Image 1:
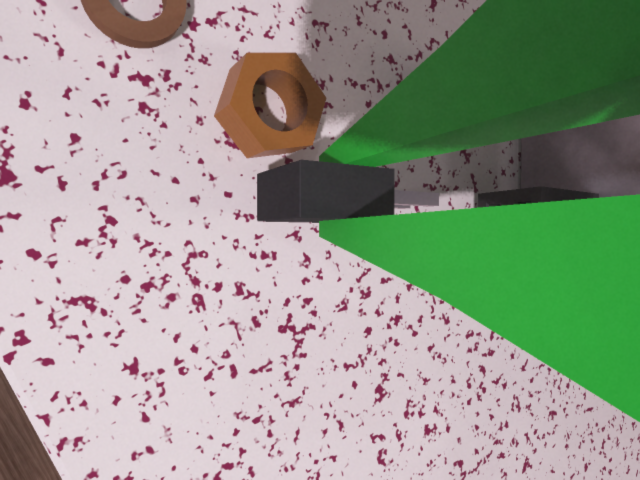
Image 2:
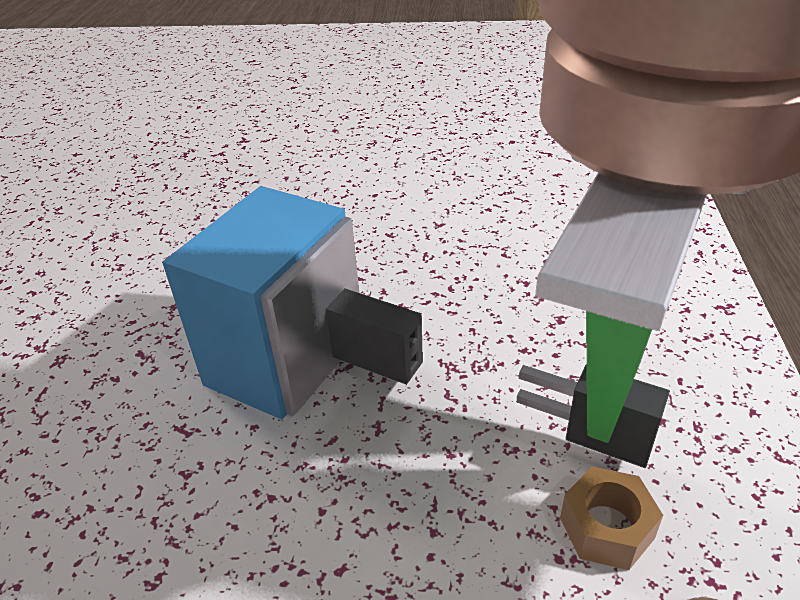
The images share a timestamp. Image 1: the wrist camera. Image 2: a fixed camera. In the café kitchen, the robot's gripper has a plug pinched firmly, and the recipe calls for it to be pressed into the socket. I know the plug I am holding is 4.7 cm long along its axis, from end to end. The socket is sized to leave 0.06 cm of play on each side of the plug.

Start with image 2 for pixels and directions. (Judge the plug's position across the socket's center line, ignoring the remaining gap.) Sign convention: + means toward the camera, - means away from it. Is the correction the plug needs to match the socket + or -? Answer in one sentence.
The correction is -.
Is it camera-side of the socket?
Yes.
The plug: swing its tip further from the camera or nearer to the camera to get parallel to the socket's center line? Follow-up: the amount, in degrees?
1° further
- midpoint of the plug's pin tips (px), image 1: (420,201)
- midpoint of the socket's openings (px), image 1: (507,209)
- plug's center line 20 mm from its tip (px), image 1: (365,198)
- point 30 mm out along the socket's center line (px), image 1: (444,204)
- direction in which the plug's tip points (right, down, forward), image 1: [0.86, 0.00, 0.50]
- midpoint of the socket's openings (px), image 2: (414,349)
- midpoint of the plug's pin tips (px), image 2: (519,383)
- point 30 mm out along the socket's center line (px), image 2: (488,376)
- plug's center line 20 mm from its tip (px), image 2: (576,402)
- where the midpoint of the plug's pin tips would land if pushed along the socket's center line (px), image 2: (413,346)
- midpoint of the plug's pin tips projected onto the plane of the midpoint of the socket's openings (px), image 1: (511,209)
